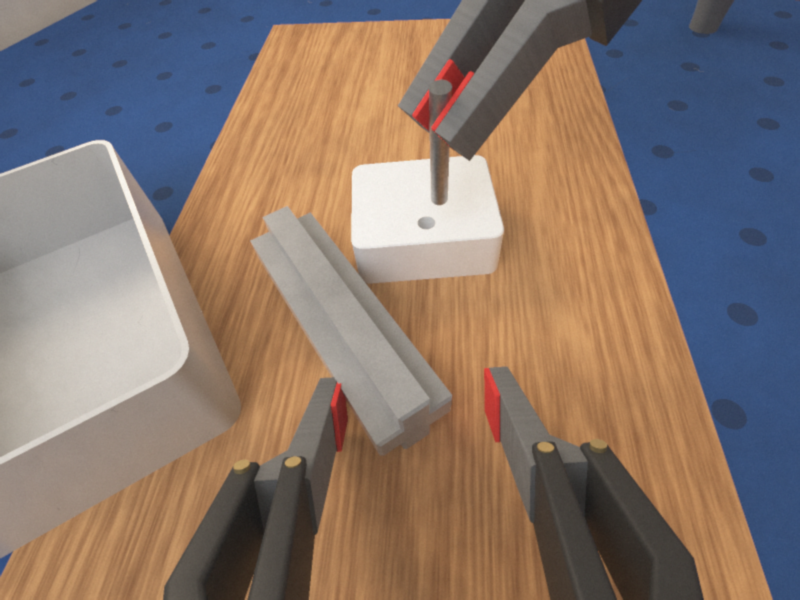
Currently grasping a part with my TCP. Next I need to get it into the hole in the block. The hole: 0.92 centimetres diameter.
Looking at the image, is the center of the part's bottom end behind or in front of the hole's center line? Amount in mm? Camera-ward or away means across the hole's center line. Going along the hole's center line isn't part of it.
3.6 mm in front
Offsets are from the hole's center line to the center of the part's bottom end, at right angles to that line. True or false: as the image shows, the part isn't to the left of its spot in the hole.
True
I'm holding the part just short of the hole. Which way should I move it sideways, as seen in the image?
Left.
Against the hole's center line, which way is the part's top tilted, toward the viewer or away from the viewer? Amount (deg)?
8 deg toward
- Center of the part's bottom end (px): (439, 198)
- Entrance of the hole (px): (426, 222)
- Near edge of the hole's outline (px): (426, 229)
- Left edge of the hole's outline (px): (417, 223)
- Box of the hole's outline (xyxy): [417, 216, 435, 229]
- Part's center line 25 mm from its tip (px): (439, 158)
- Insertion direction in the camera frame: [0.06, 0.58, 0.82]
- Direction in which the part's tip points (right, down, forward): [0.07, 0.46, 0.88]
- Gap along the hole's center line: 19.0 mm
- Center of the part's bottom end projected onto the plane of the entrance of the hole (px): (439, 227)
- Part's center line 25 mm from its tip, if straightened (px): (439, 152)
